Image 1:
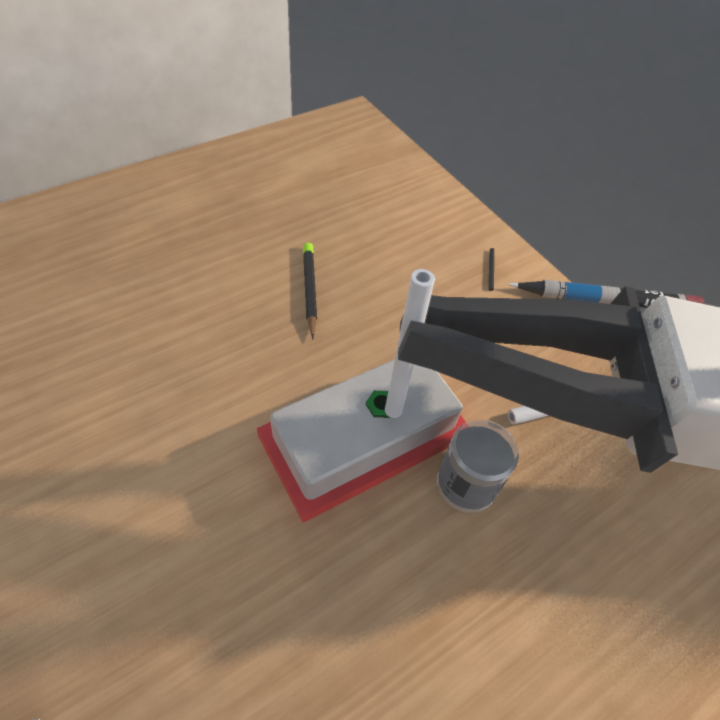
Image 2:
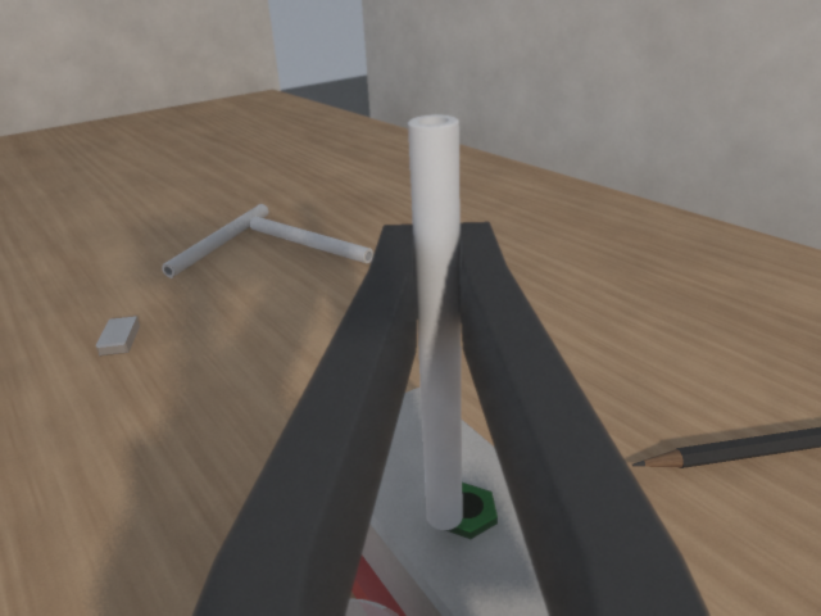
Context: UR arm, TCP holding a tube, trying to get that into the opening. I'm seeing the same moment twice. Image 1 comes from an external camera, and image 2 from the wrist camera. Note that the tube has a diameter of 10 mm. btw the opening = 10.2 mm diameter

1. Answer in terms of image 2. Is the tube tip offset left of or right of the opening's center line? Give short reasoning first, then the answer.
Tip at [444, 515], opening at [466, 505]
Gap along the axis ≈ 3.0 mm
Pushed straight in, it lands at [444, 523]
Its miss has a component of 21.8 px left
Scale that way ≈ 3.52 px/mm
Offset = 21.8 / 3.52 = 6.2 mm
=> Left
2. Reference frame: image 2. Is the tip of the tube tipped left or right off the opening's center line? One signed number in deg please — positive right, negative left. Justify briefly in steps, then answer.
Tip at [444, 515]
50 mm back along its center line: [440, 368]
If it were straight, that would be at [440, 368]
The difference has a component of 0.0 px left
At about 4.16 px/mm, that's 0.0 / 4.16 = 0.0 mm
Its rear end leans asin(0.0 / 50) = 0° that way
=> 0
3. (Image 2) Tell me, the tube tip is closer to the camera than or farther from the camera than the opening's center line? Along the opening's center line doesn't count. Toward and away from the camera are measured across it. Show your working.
Image 2: tip at [444, 515], opening at [466, 505]
Image 1: tip at [393, 410], opening at [382, 402]
Let g be the gap along the axis, d the offset away from image 2's camera, and s the offset to the right in image 2
s ≈ -6.2 mm
In image 2 it looks -3.0 mm out along the axis: 0.69 g + 0.73 d + 0.02 s = -3.0
In image 1 it looks 7.2 mm across the axis (right is positive): -1.0 d - 0.07 s = 7.2
Solving: g = 3.0 mm, d = -6.8 mm
=> Closer
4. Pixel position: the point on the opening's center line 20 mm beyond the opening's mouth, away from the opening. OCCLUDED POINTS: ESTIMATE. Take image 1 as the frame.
[385, 383]
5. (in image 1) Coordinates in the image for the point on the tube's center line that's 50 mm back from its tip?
[404, 359]
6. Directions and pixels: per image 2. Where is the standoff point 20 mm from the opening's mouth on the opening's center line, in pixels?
[465, 452]
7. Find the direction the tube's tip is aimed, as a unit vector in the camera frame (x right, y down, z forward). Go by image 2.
[0.05, 0.87, 0.49]
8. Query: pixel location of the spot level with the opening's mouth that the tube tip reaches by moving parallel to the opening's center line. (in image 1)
[393, 412]
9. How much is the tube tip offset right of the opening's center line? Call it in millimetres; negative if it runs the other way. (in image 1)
7.4
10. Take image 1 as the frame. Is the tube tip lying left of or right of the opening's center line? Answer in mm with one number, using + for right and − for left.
7.4
